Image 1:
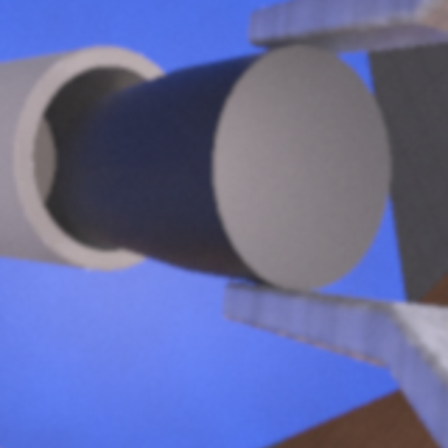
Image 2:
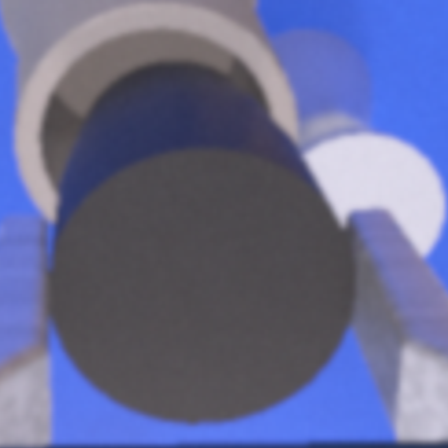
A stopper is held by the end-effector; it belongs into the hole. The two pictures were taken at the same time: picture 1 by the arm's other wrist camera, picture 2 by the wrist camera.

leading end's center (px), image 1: (116, 170)
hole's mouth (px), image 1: (111, 158)
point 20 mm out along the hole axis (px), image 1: (218, 157)
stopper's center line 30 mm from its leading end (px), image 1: (299, 168)
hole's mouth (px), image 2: (156, 139)
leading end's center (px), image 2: (172, 148)
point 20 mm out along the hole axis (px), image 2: (173, 225)
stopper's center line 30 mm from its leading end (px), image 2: (200, 285)
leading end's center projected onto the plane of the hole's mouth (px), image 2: (171, 141)
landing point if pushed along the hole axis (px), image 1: (107, 170)
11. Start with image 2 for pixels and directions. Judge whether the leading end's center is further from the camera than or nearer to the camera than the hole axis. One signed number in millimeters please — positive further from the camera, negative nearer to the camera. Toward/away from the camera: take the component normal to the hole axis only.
0.6
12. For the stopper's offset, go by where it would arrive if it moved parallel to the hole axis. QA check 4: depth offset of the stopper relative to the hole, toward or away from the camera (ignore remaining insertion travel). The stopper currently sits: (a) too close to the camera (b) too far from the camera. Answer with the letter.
b
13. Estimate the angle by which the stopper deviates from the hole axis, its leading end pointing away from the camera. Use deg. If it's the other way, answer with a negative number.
1
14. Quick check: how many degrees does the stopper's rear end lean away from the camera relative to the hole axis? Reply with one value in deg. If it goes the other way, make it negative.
-1
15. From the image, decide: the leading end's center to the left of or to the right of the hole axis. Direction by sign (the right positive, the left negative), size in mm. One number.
1.5
